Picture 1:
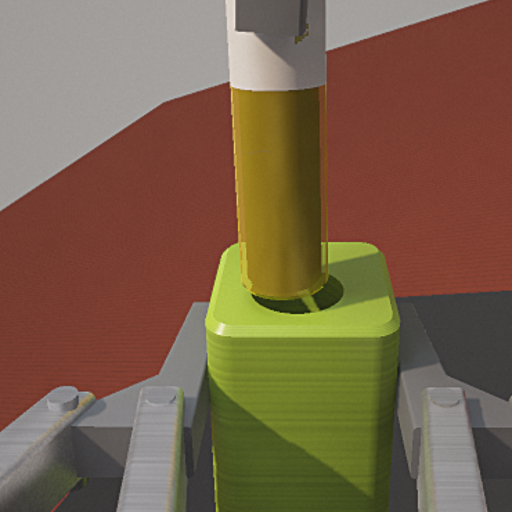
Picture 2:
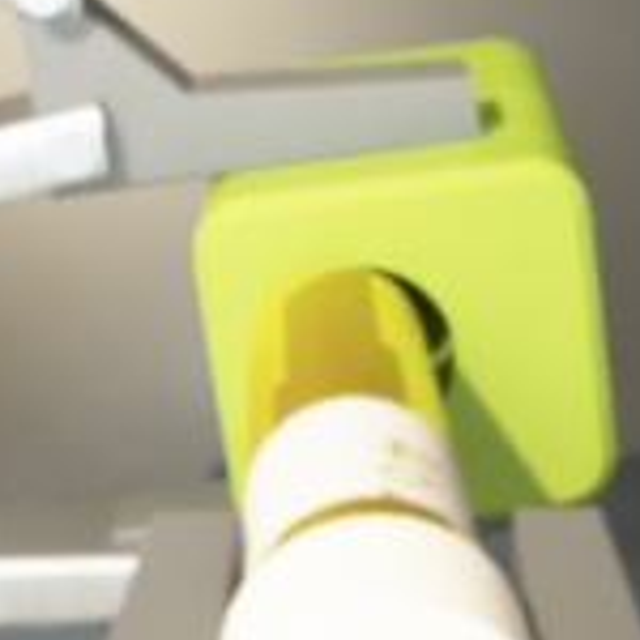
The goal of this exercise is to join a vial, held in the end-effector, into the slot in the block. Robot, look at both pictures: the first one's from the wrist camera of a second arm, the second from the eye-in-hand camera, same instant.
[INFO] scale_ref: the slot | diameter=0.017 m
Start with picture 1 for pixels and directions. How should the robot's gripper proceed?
Swing the vial's tail end 4° nearer to the camera, pivoting on its tip. Move the vial 2 mm to the right and 2 mm further from the camera. Then guide it straight in.
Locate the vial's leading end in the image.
(284, 282)
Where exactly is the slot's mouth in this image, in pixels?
(297, 289)
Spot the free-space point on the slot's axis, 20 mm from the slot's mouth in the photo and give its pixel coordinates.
(297, 186)
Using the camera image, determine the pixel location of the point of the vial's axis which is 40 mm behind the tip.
(277, 54)
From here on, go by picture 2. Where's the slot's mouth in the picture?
(361, 356)
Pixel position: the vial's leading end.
(334, 346)
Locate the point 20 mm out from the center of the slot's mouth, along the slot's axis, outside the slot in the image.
(360, 443)
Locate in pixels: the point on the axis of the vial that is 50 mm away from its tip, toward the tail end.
(366, 588)
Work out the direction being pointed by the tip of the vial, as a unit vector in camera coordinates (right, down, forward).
[-0.08, -0.23, 0.97]
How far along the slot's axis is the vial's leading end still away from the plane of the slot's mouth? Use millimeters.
3 mm
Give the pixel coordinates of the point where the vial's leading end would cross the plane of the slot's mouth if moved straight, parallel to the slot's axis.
(335, 336)
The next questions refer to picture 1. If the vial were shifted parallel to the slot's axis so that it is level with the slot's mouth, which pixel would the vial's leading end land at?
(284, 295)
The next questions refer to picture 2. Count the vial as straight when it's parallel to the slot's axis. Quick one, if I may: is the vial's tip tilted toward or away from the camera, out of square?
Away
